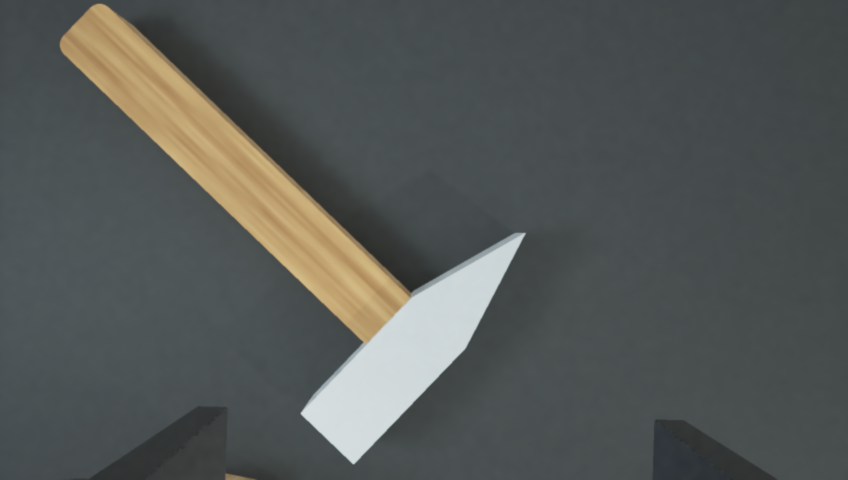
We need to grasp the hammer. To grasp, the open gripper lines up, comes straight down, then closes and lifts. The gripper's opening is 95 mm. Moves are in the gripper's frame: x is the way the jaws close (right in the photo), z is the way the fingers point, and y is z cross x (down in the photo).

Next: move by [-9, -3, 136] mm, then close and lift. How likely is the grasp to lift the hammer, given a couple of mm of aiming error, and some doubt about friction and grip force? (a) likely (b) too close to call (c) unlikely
b

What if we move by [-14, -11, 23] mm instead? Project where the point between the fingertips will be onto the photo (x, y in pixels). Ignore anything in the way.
[384, 378]

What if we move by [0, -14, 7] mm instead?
[441, 384]
